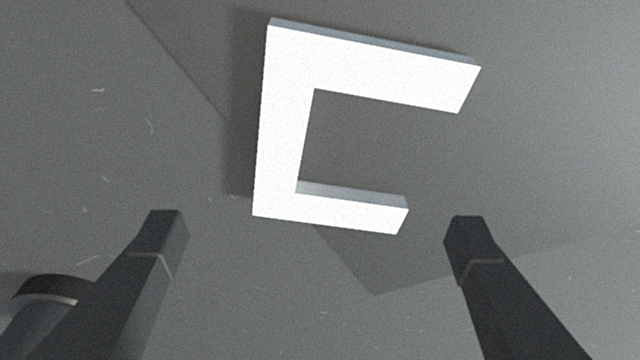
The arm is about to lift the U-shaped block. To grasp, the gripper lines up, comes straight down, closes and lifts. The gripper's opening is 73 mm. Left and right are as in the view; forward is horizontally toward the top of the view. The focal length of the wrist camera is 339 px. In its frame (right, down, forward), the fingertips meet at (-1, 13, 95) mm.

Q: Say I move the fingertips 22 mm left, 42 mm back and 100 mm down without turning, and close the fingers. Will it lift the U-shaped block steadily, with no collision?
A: Yes.

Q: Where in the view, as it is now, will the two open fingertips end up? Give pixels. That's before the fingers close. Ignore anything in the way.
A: (220, 144) and (344, 146)

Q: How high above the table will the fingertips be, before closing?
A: 5 mm

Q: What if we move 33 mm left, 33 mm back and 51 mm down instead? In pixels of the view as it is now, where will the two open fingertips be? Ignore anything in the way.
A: (167, 187) and (326, 190)

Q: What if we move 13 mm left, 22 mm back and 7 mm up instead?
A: (156, 290) and (394, 294)

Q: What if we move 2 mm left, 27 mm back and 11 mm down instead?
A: (210, 251) and (414, 255)

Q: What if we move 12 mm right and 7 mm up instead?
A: (225, 243) and (500, 249)

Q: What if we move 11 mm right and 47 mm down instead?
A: (254, 133) and (442, 137)

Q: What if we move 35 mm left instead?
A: (62, 223) and (323, 228)
